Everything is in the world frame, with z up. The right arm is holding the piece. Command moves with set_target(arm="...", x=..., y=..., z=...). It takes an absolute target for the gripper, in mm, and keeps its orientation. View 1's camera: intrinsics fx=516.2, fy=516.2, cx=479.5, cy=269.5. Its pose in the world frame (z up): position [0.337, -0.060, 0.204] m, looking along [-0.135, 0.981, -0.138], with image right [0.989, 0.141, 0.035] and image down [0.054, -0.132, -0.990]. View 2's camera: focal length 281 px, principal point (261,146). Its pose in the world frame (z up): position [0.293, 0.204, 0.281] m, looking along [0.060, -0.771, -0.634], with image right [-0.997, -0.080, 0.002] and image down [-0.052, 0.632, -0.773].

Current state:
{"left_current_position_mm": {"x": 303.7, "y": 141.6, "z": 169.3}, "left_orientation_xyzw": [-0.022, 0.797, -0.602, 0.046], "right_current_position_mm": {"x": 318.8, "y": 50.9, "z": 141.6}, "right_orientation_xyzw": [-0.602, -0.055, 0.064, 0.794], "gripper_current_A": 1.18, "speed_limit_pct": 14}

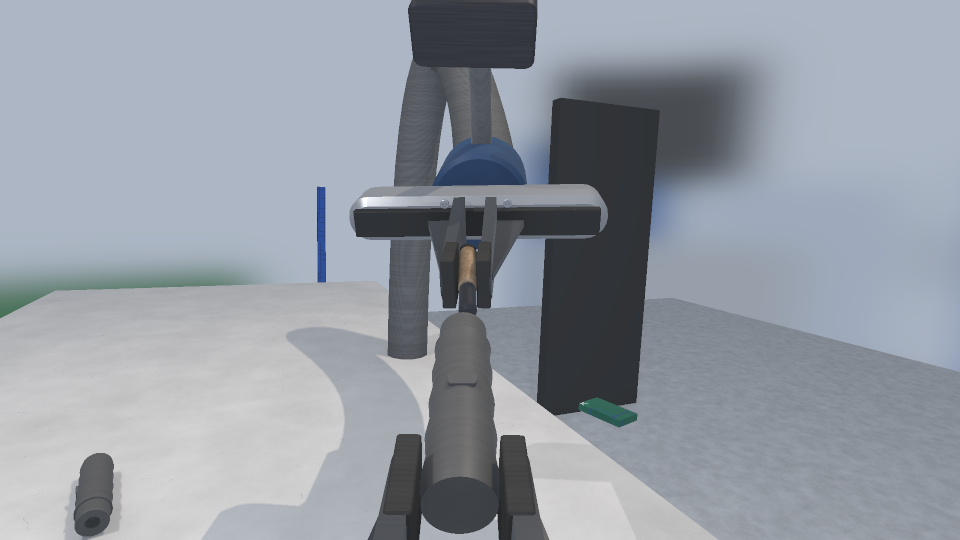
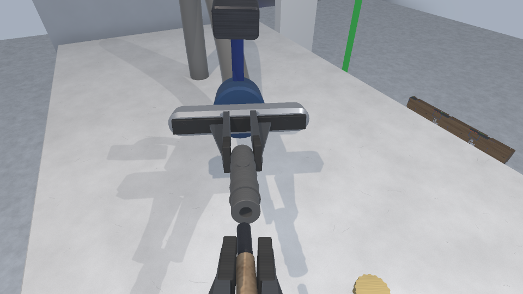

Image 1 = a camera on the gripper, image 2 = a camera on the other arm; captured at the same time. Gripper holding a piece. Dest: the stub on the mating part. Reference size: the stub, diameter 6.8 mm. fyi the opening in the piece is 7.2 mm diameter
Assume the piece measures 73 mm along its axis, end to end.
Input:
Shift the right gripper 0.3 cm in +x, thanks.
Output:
set_target(arm="right", x=321.8, y=50.9, z=141.6)
